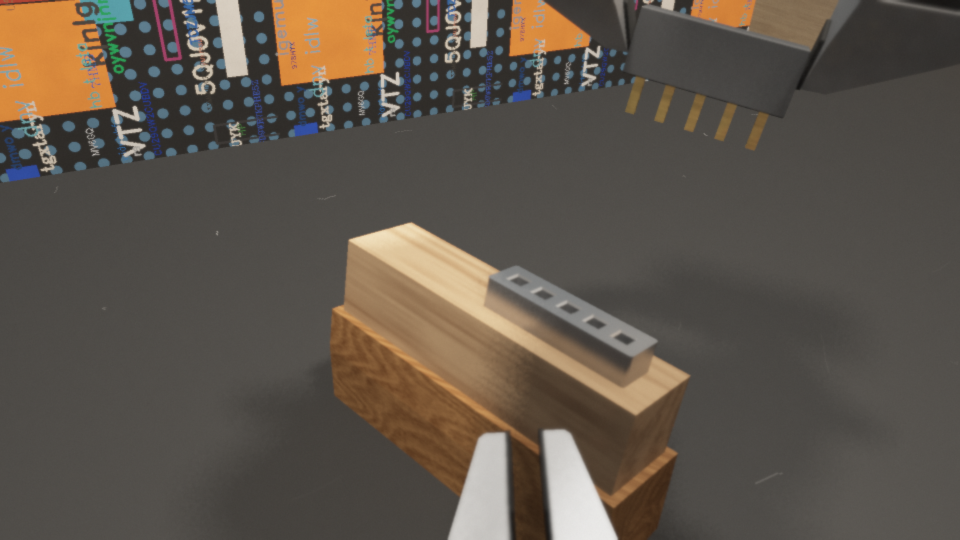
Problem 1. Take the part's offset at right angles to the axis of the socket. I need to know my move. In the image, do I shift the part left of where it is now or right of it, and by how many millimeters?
Left of it, 17.6 mm
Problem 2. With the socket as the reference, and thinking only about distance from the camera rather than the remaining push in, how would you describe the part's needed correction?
Closer to the camera
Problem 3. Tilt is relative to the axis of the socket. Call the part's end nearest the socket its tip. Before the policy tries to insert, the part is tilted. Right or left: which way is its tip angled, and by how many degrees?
Left, 4 degrees
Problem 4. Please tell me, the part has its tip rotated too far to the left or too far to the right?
Too far to the left.
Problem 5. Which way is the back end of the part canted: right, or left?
It's canted right.
